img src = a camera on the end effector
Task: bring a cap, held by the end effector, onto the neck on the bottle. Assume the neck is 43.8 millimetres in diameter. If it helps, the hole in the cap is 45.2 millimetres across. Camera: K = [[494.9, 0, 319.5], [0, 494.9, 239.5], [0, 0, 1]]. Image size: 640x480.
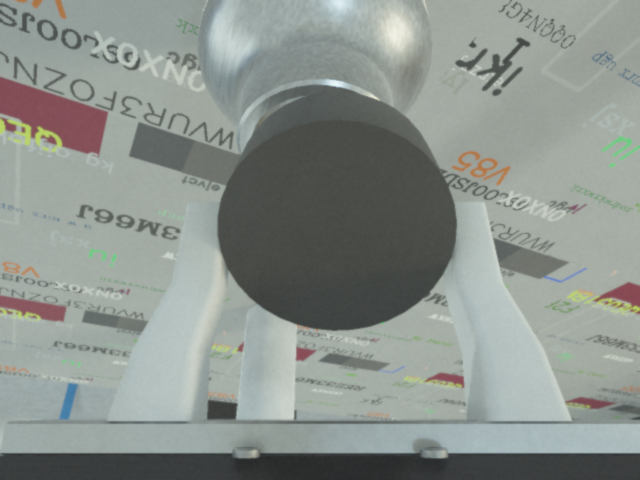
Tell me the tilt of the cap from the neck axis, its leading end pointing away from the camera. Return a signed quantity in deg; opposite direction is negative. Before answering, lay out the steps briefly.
If it were straight, the cap would be seen about 51° from end-on
It's seen about 24° from end-on
Its back end leans 51 - 24 = 27° nearer to the camera, so its leading end points further from the camera
So: 27

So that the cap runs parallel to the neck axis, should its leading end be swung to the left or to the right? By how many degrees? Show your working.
Leading end at (336, 192)
20 mm back along its center line: (336, 230)
If it were straight, that would be at (339, 260)
The difference has a component of 2.7 px to the left
At about 4.51 px/mm, that's 2.7 / 4.51 = 0.6 mm
Its back end leans asin(0.6 / 20) = 2° that way, so its leading end points to the right
So: left, 2 degrees

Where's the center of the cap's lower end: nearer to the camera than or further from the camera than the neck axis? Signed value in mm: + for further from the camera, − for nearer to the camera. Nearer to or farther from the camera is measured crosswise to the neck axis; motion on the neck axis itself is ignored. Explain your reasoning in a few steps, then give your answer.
Leading end at (336, 192), neck at (317, 147)
Gap along the axis ≈ 17.4 mm
Pushed straight on, it lands at (333, 142)
Its miss has a component of 4.0 px nearer to the camera
Scale that way ≈ 2.64 px/mm
Offset = 4.0 / 2.64 = 1.5 mm
So: -1.5

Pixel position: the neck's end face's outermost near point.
(313, 84)

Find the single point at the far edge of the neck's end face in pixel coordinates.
(319, 195)

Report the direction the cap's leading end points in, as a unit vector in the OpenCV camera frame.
[0.03, -0.49, 0.87]
